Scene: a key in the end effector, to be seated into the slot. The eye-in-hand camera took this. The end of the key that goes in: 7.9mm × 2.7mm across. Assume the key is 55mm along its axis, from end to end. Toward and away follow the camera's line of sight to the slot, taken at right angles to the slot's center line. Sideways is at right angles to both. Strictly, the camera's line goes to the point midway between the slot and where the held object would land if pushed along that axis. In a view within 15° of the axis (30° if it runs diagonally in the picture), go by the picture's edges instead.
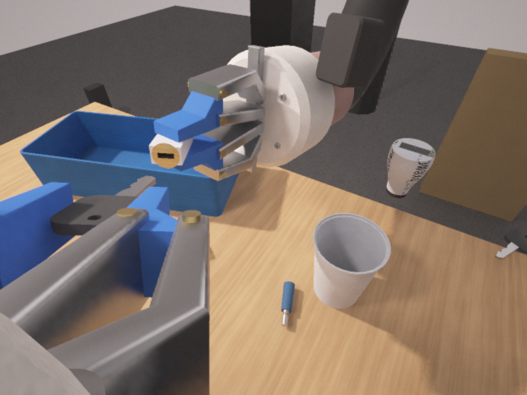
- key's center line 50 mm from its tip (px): (95, 223)

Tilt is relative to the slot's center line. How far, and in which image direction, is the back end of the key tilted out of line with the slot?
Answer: 8° to the left

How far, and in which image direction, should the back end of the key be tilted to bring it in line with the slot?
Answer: 8° to the right

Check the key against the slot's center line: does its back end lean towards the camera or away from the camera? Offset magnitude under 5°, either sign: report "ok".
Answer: towards

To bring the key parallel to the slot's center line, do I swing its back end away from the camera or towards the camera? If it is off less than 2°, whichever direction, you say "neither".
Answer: away
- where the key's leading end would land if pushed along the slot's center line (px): (157, 163)

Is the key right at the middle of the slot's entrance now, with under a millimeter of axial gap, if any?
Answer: no
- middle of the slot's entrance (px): (165, 155)

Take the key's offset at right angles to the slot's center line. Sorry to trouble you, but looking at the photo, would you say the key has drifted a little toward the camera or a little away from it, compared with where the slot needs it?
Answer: away

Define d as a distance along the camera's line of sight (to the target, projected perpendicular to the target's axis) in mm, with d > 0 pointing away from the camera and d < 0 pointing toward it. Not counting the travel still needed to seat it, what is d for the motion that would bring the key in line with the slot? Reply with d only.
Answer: -6.3
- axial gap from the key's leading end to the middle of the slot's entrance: 15.0 mm
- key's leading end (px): (149, 178)
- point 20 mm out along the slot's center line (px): (154, 175)
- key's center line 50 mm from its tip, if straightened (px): (102, 256)

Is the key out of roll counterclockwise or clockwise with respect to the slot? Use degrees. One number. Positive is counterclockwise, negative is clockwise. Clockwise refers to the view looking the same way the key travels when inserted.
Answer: 1
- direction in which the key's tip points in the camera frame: [-0.04, -0.33, 0.94]
